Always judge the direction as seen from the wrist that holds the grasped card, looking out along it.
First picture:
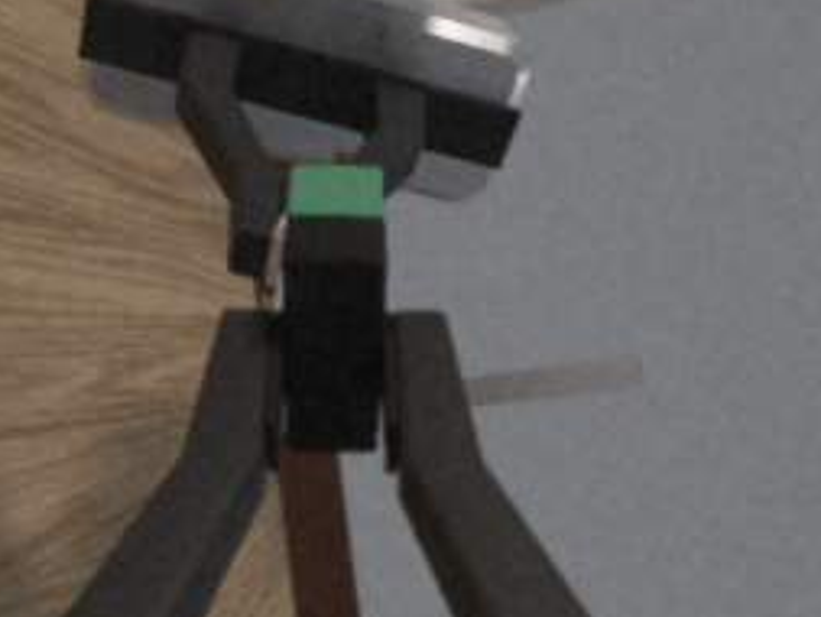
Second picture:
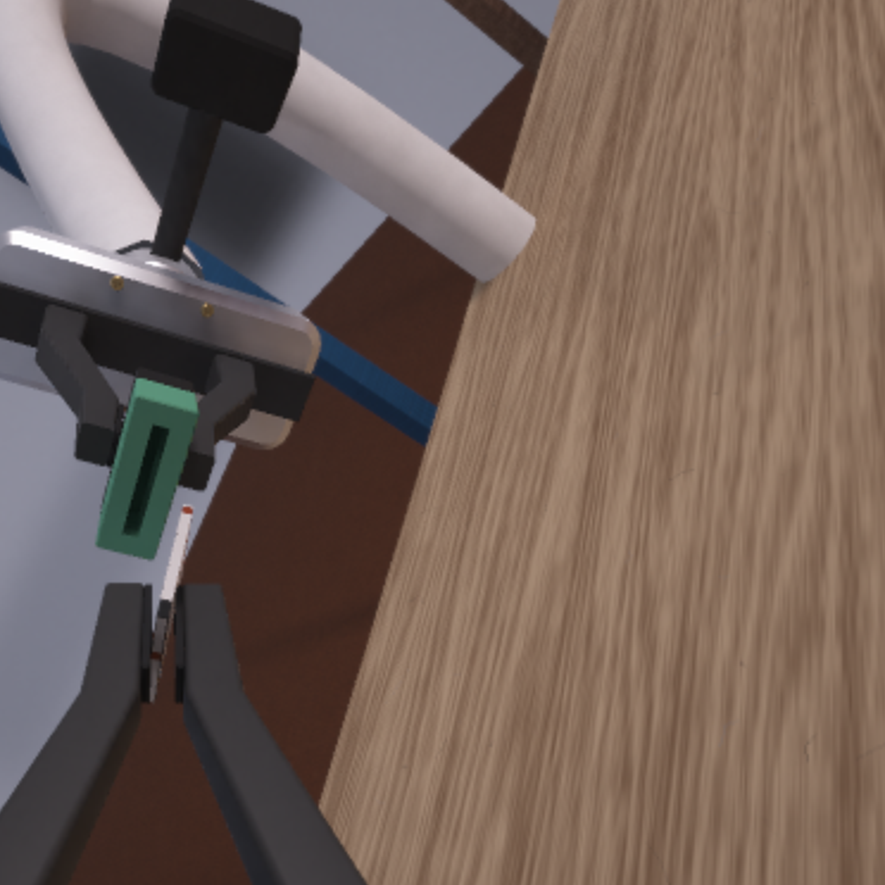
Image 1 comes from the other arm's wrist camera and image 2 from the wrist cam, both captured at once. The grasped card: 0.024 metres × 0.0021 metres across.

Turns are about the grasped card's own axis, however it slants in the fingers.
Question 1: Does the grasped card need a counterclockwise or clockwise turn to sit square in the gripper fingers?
Counterclockwise
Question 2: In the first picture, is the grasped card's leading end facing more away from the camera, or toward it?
Toward
